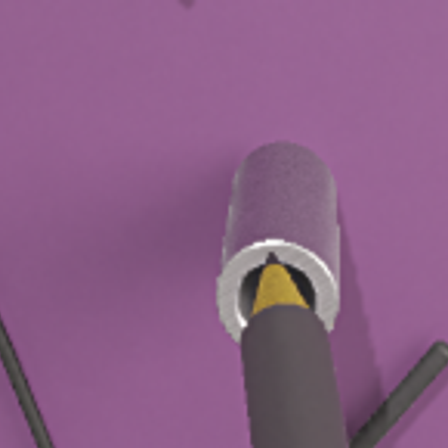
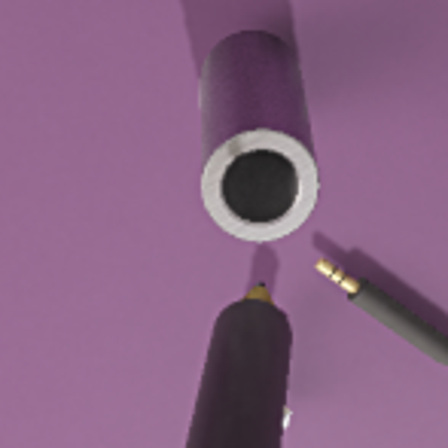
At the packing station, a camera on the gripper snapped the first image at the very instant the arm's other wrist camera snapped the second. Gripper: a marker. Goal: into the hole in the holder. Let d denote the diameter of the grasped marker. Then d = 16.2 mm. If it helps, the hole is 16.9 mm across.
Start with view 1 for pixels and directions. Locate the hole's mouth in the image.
[277, 303]

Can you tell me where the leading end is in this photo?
[271, 255]

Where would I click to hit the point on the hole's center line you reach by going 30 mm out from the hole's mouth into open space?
[272, 372]

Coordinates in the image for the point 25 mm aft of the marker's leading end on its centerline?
[282, 332]

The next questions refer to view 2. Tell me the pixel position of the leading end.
[261, 284]

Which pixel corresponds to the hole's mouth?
[260, 188]

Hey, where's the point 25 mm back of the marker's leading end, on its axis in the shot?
[253, 330]

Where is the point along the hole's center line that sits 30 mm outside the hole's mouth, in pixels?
[267, 257]

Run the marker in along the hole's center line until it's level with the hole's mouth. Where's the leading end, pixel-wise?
[258, 254]

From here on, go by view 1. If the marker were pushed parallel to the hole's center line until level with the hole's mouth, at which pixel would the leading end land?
[273, 227]

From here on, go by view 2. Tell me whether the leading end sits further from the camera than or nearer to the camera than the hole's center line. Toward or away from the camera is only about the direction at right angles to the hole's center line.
further

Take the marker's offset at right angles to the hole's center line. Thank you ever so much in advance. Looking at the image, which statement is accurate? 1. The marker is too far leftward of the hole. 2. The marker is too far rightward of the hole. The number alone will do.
1

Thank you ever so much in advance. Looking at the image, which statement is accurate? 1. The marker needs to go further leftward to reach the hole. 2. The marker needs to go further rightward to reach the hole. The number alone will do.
2

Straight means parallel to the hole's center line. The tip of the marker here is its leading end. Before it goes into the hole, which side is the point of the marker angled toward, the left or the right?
It's angled toward the right.

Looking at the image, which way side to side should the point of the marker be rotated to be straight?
Left

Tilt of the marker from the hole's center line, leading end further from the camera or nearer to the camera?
further

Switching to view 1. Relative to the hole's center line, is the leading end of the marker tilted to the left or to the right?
left

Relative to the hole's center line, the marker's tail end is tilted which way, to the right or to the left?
right
